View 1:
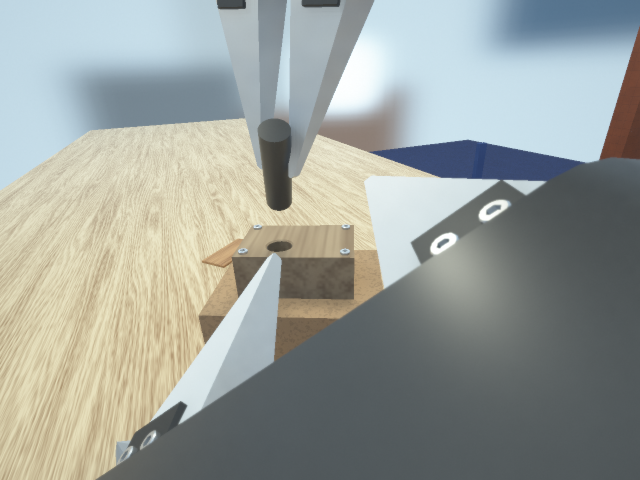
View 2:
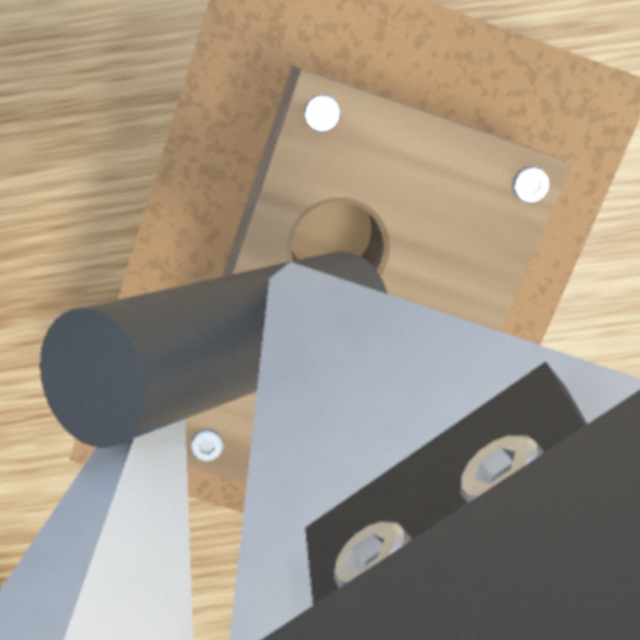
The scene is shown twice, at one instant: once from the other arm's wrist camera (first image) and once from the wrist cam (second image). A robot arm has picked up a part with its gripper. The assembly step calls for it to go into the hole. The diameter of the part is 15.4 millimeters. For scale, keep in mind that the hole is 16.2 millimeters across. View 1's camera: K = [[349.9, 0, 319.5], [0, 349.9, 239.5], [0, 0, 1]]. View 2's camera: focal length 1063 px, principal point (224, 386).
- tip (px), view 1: (279, 200)
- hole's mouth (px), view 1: (279, 245)
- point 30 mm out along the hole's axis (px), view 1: (275, 200)
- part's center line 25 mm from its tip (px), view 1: (277, 172)
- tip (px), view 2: (342, 303)
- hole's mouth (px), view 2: (338, 248)
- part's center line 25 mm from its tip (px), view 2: (246, 332)
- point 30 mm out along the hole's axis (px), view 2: (357, 287)
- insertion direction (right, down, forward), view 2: [0.01, -0.31, 0.95]
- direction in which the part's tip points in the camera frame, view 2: [0.58, -0.21, 0.78]
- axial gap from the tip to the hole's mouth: 30.7 mm
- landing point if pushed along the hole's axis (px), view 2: (325, 261)
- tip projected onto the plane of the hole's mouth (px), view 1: (283, 246)
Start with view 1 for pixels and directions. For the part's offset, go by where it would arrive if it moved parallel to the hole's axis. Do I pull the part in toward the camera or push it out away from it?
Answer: Push it out away from the camera, 2.0 mm.
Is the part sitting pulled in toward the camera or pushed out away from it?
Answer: Pulled in toward the camera, 2.0 mm.
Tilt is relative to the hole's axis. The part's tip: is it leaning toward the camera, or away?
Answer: away
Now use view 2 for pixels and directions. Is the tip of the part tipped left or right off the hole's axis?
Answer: right
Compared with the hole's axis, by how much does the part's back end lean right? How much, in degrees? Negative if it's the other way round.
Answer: -35
